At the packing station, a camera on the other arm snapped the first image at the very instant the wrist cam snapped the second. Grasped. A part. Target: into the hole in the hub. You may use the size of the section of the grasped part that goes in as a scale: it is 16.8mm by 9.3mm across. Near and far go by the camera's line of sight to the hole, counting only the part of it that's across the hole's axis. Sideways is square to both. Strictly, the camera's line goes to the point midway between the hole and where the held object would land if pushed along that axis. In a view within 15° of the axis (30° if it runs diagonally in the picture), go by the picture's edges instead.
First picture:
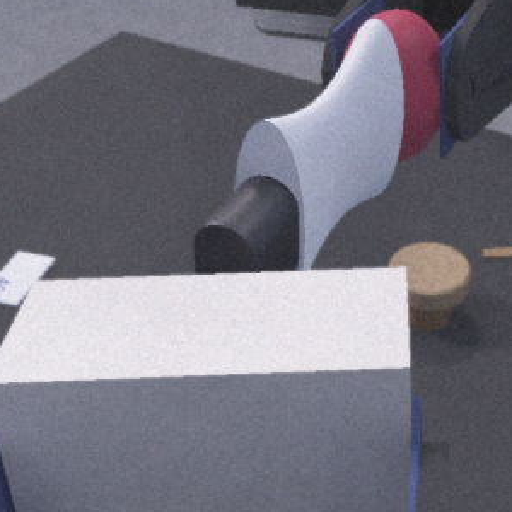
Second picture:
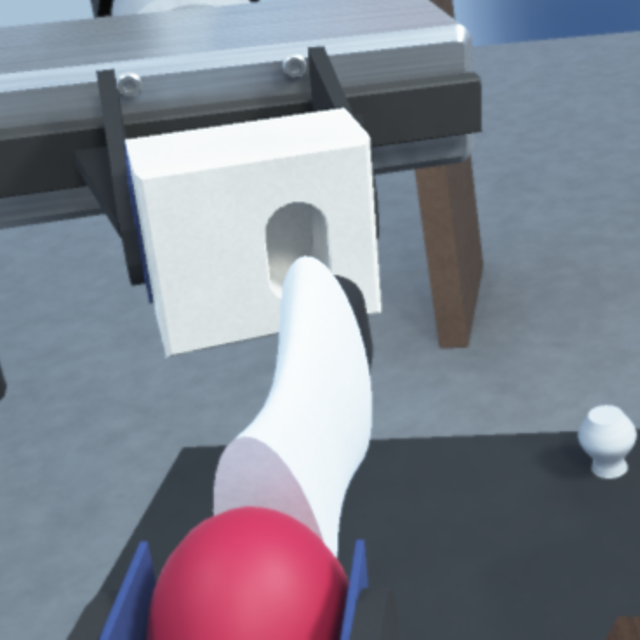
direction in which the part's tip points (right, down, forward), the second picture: [0.02, -0.43, 0.90]

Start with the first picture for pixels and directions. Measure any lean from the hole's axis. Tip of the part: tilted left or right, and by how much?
Left by 21°

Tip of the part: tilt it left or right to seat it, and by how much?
Right by 21°
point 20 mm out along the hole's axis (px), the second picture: [329, 308]

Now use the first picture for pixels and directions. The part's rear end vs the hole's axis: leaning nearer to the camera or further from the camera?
nearer

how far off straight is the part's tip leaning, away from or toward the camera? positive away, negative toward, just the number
+7°
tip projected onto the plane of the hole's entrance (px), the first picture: [193, 410]
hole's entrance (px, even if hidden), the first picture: [194, 409]
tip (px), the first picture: [224, 277]

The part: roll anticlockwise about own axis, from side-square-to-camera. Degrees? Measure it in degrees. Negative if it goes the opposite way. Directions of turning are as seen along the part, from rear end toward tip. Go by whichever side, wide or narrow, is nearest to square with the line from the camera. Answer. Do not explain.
-34
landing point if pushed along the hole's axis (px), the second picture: [299, 253]

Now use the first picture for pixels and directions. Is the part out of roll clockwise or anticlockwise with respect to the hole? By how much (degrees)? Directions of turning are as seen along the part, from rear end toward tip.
anticlockwise, 5°
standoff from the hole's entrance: 24.6 mm
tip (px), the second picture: [338, 323]
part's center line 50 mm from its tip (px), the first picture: [372, 112]
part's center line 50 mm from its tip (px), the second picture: [278, 571]
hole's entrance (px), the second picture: [298, 253]
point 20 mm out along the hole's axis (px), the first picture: [220, 298]

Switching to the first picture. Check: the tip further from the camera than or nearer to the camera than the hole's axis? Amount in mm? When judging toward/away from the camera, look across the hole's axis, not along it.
further, 0.1 mm

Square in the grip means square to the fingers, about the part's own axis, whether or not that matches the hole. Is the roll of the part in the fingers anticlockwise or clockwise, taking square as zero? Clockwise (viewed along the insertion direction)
anticlockwise
